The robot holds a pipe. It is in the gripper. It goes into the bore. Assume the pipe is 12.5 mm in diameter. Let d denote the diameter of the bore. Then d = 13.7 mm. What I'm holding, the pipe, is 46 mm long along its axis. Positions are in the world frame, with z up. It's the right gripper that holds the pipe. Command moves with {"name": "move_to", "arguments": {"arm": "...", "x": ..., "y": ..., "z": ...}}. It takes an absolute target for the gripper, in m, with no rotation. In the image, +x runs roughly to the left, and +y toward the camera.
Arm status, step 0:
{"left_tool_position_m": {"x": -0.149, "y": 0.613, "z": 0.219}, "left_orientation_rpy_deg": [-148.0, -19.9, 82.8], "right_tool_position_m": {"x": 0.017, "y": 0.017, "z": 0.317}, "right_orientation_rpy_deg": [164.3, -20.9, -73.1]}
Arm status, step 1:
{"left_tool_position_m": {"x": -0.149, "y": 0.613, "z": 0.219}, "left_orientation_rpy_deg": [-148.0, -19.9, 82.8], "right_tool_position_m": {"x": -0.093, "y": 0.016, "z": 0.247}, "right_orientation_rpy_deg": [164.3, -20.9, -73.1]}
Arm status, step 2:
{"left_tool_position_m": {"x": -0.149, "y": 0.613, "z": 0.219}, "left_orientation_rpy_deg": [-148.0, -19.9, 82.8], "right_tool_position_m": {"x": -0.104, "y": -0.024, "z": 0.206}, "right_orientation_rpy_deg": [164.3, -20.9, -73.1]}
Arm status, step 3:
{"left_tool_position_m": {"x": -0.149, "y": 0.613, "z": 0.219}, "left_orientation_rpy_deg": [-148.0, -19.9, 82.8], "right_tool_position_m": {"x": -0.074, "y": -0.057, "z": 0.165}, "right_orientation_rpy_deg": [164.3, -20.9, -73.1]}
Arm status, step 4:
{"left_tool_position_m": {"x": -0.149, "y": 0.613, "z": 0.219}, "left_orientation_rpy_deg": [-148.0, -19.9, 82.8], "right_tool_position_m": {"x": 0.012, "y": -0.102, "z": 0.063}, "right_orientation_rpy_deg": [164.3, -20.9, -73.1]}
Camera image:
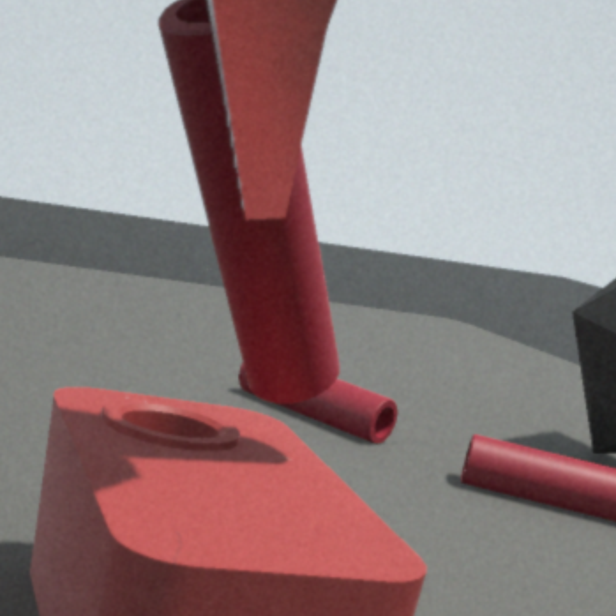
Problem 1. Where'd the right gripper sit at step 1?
{"x": -0.093, "y": 0.016, "z": 0.247}

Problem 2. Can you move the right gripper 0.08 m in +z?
{"name": "move_to", "arguments": {"arm": "right", "x": 0.012, "y": -0.102, "z": 0.143}}

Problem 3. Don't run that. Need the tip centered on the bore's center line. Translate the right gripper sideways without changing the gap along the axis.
{"name": "move_to", "arguments": {"arm": "right", "x": 0.027, "y": -0.104, "z": 0.063}}

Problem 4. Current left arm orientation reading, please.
[-148.0, -19.9, 82.8]
